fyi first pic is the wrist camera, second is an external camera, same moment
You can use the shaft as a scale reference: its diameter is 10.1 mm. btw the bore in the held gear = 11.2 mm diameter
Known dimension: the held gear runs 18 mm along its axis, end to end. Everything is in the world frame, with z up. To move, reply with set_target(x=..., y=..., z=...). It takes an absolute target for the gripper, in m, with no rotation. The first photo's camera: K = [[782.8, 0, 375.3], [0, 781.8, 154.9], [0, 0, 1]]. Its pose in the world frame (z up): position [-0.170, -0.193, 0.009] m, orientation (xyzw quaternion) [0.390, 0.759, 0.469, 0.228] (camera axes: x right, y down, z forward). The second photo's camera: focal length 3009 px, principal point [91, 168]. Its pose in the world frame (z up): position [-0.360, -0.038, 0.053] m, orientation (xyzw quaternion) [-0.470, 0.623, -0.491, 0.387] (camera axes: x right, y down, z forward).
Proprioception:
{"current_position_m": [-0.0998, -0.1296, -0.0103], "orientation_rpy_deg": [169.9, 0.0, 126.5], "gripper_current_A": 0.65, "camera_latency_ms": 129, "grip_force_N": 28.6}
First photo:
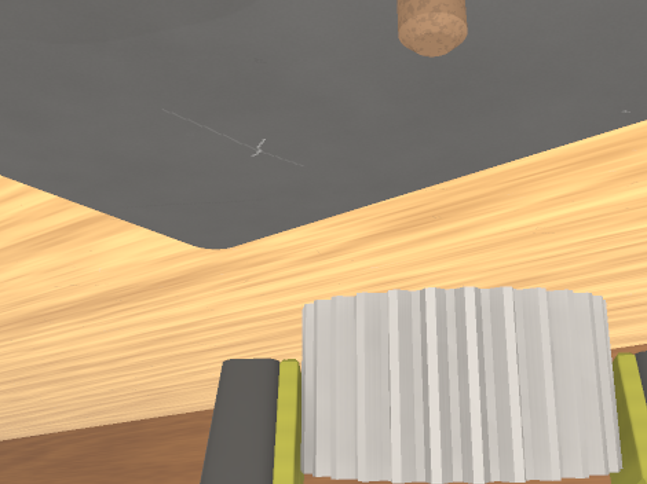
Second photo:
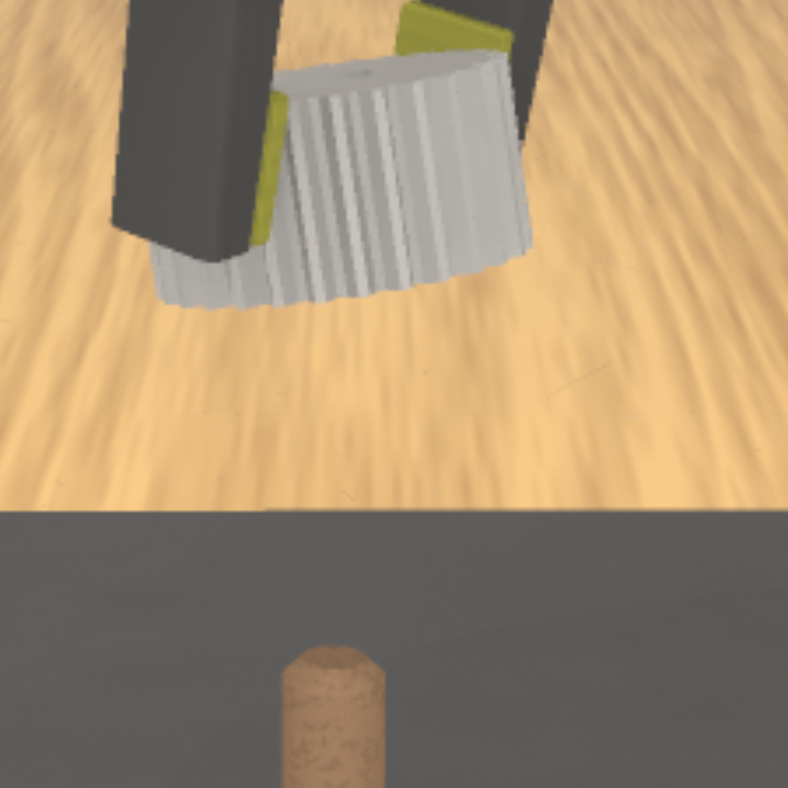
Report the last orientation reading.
[169.9, 0.0, 126.5]
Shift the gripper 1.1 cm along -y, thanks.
set_target(x=-0.0998, y=-0.1406, z=-0.0103)
